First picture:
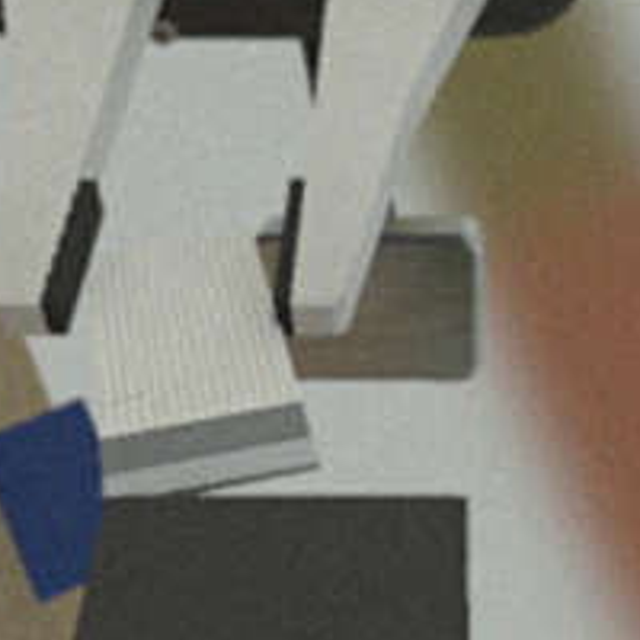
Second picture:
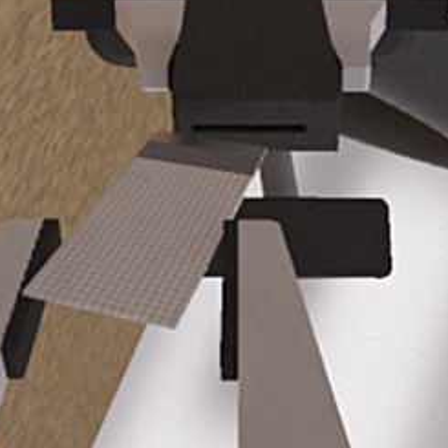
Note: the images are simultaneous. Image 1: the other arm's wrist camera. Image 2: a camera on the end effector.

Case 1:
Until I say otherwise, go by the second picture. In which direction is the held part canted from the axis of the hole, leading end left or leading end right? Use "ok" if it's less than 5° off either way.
right

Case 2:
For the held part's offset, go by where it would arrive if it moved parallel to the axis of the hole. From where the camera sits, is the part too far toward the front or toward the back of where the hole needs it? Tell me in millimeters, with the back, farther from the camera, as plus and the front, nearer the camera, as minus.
-1.4 mm

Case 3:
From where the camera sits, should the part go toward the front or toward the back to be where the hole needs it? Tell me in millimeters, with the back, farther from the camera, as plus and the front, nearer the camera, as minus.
+1.4 mm

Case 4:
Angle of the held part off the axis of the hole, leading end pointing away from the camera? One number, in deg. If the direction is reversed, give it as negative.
8.0

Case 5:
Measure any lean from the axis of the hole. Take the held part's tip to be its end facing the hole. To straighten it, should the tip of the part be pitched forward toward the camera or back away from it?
The tip should be pitched forward toward the camera.

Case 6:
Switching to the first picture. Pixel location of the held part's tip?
[214, 486]

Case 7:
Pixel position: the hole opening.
[278, 528]

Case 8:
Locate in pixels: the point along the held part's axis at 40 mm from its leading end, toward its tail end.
[173, 271]

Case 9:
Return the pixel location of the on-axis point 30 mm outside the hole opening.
[303, 308]

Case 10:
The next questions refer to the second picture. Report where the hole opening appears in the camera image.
[248, 128]

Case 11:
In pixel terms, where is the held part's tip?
[210, 141]

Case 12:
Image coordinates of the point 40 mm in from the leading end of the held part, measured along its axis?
[119, 277]

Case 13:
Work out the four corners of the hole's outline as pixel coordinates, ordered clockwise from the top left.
[192, 124], [305, 125], [305, 132], [192, 131]

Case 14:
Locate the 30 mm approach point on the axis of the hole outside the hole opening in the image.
[250, 241]

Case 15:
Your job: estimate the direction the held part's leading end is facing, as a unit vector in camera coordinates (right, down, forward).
[0.29, -0.33, 0.90]

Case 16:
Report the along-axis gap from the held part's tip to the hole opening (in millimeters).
6.3 mm

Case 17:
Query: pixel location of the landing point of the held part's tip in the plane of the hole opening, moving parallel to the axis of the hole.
[212, 121]

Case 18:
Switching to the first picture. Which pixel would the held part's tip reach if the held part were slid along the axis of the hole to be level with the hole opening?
[206, 538]
